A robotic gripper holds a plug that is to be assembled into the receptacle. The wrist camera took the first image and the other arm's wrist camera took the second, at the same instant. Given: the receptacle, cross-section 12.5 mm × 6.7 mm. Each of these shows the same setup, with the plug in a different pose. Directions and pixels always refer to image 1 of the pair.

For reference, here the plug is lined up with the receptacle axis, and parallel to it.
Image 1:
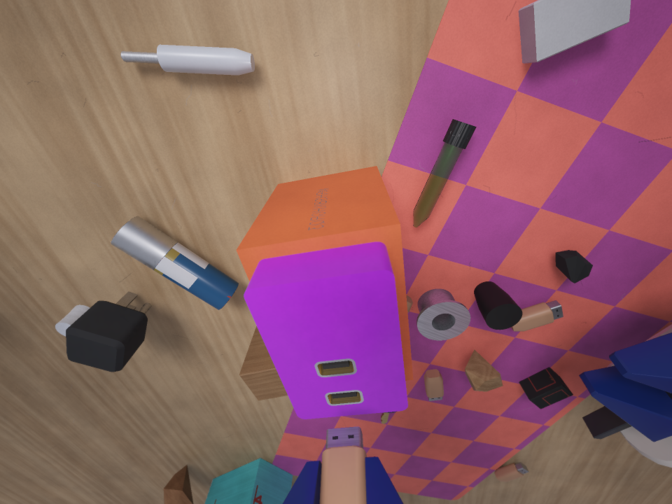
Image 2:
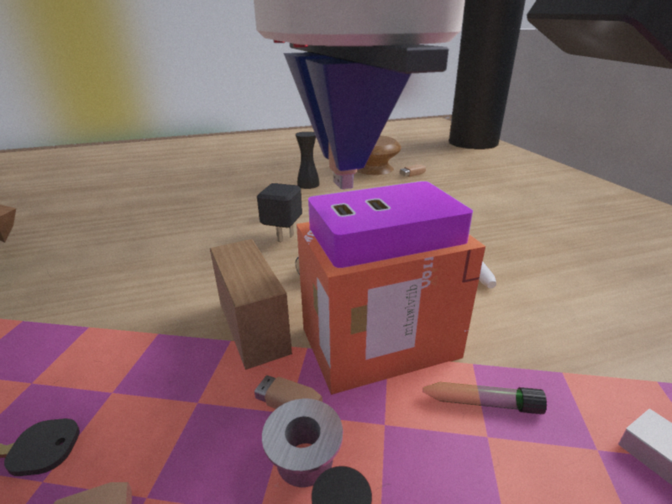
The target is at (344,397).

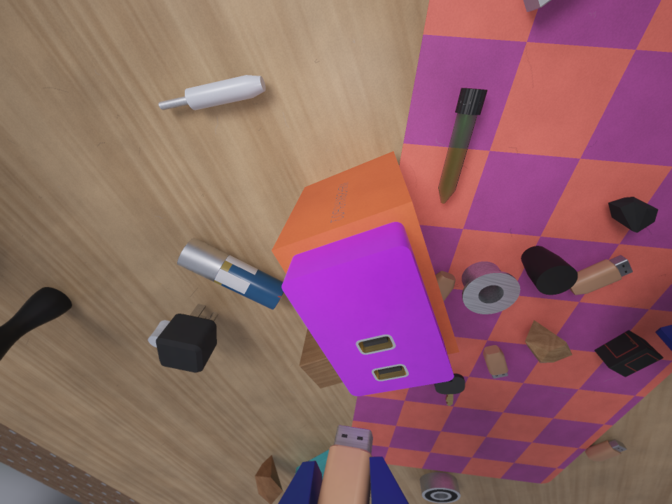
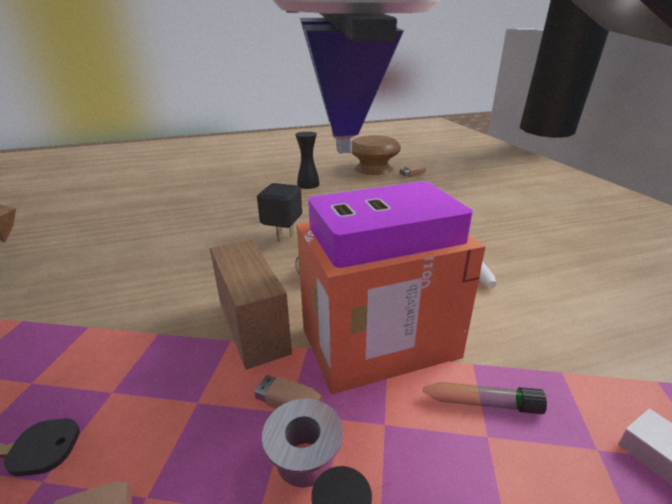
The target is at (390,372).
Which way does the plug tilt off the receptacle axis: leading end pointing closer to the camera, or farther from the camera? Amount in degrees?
closer, 2°

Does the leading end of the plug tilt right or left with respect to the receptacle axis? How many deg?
right, 8°

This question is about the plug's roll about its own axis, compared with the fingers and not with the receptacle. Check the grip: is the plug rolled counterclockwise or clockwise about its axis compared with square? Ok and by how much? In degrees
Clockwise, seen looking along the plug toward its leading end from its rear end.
0°
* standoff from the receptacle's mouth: 23.9 mm

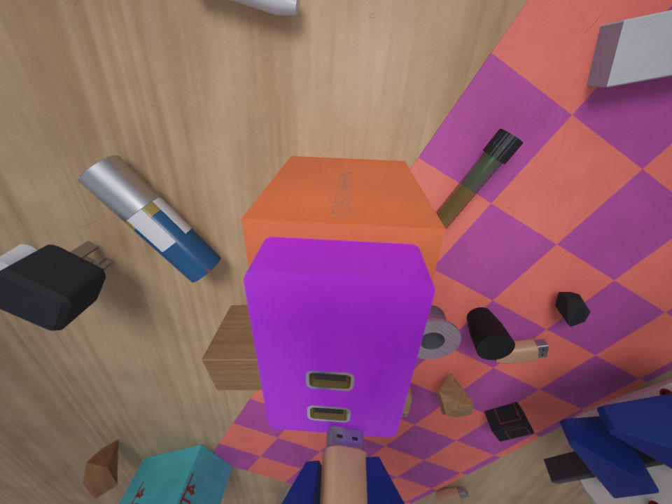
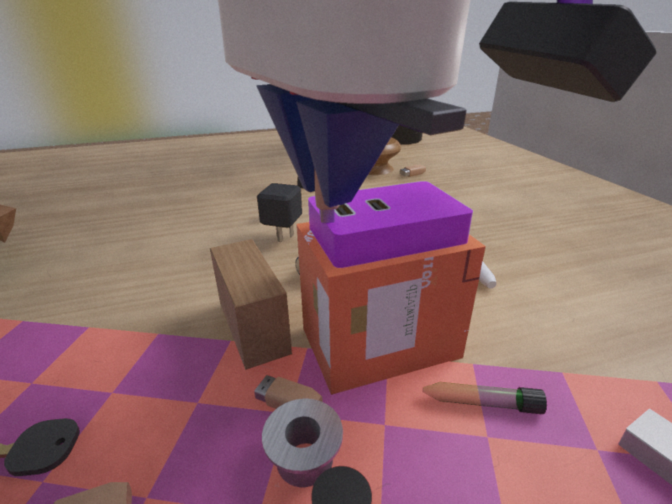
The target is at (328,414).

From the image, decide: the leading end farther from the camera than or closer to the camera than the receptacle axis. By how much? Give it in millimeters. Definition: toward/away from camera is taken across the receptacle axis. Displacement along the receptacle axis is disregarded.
farther, 9.9 mm

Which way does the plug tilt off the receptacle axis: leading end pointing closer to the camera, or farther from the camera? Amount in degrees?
farther, 1°

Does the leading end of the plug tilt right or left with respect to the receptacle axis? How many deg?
left, 2°

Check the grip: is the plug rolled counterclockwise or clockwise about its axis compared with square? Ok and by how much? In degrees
clockwise, 26°
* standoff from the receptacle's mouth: 0.4 mm

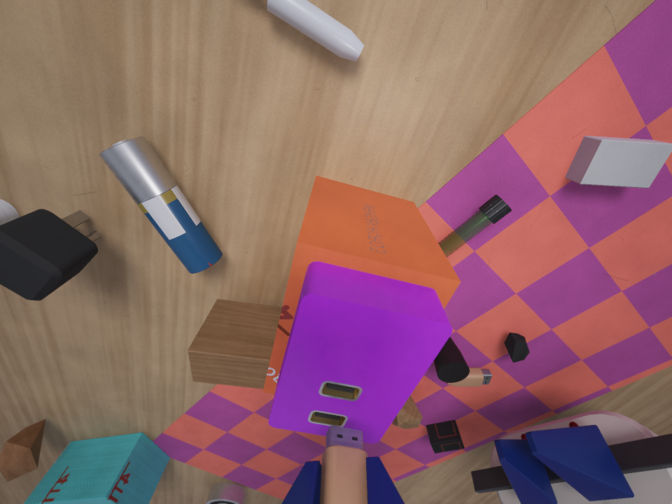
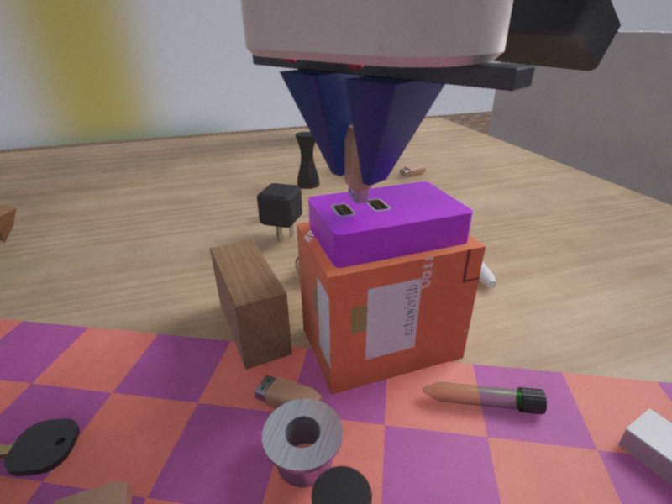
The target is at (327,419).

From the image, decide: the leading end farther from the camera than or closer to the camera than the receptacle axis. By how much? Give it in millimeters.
closer, 4.2 mm

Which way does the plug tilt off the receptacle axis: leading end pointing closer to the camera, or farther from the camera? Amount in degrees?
0°

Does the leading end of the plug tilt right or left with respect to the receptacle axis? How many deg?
0°

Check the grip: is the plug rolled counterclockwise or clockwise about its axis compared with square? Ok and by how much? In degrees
clockwise, 27°
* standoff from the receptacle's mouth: 6.7 mm
